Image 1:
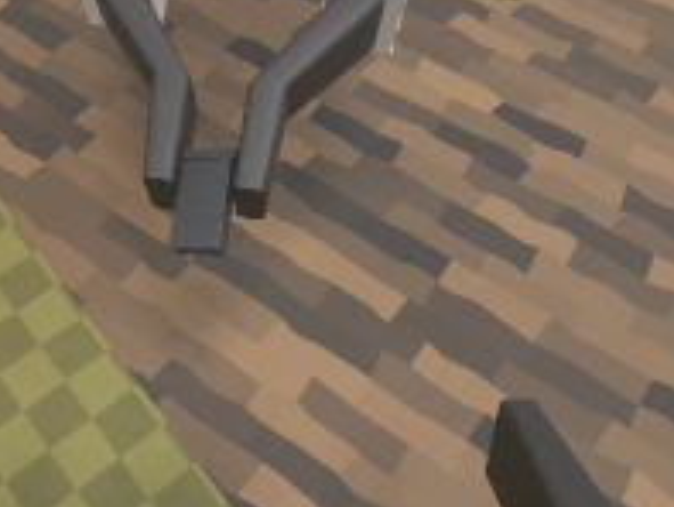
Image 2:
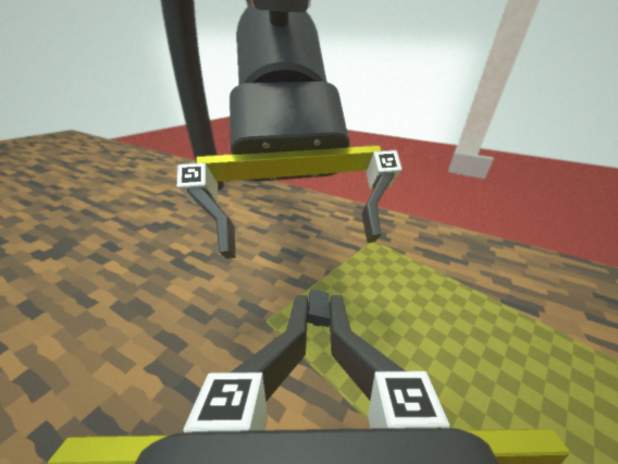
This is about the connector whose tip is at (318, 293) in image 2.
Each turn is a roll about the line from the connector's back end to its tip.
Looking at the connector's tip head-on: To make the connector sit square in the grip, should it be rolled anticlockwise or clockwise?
clockwise
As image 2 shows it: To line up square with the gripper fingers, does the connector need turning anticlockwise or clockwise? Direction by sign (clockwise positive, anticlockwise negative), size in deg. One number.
-16
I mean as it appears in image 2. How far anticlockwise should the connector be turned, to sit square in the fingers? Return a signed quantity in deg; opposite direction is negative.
16
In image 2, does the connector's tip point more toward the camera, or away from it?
away
